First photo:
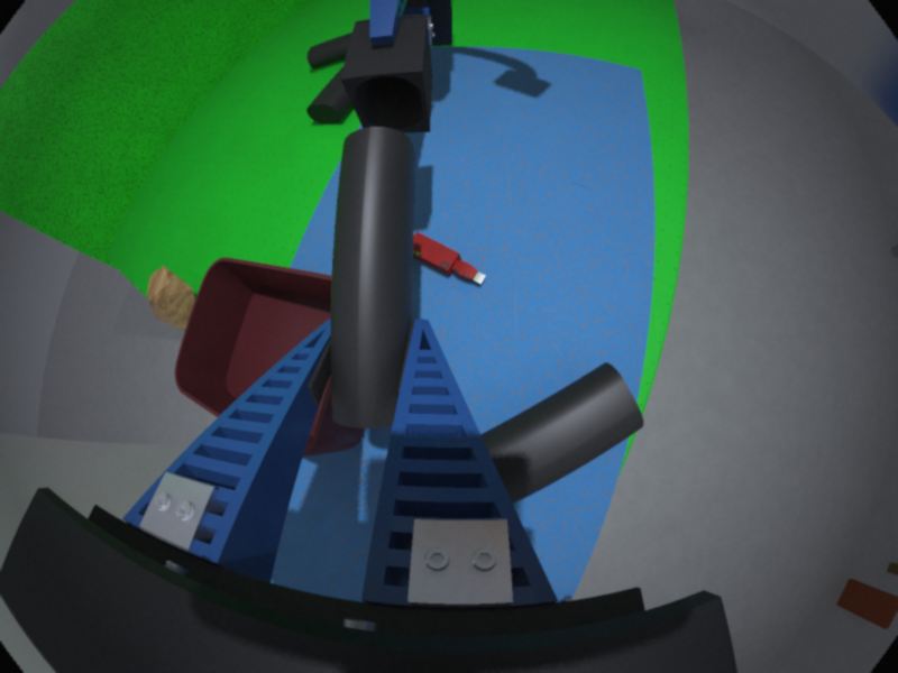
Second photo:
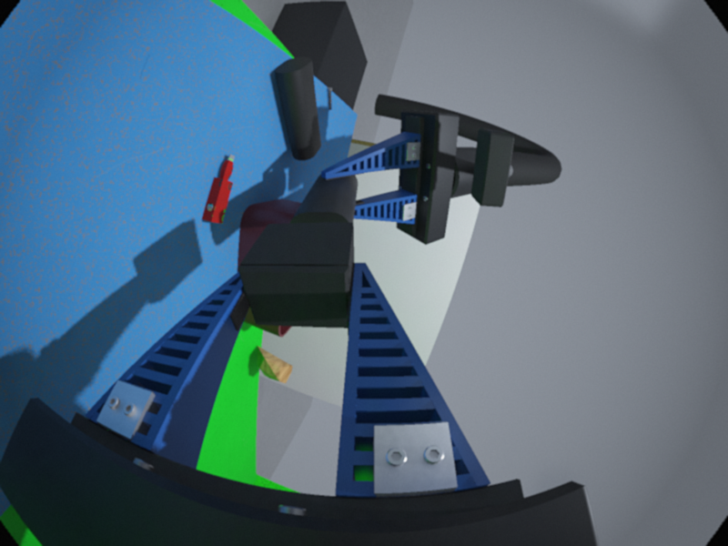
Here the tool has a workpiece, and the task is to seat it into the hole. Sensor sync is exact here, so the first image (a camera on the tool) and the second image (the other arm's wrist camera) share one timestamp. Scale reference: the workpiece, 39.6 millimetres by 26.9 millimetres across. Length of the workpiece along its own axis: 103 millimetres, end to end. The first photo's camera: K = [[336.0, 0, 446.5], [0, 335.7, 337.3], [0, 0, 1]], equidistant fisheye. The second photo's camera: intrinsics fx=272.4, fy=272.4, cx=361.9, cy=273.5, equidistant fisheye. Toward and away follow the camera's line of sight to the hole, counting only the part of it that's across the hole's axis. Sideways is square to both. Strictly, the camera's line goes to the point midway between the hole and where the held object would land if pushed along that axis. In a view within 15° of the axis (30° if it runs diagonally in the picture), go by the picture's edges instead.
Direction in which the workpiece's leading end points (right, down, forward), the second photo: [-0.02, 0.58, -0.81]
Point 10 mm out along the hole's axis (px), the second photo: (315, 241)
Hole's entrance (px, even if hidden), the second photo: (312, 250)
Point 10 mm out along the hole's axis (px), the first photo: (388, 124)
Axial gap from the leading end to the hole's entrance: 24.7 mm
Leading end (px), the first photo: (381, 153)
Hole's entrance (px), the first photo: (390, 107)
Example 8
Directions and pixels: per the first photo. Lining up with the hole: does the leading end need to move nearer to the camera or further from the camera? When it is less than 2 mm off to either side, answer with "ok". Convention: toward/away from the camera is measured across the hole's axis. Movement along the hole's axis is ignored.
ok
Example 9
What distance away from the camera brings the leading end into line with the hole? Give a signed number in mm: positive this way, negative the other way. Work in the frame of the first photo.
-0.6
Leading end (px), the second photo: (319, 232)
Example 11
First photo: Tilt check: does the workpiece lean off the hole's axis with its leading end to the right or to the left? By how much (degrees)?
0.4 degrees left
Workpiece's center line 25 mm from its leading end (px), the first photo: (377, 208)
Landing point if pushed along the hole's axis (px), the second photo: (312, 253)
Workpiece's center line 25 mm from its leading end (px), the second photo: (325, 216)
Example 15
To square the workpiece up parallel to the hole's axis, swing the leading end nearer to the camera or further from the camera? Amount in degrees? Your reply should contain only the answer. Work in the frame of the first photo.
0.1 degrees nearer
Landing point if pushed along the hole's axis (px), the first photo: (386, 107)
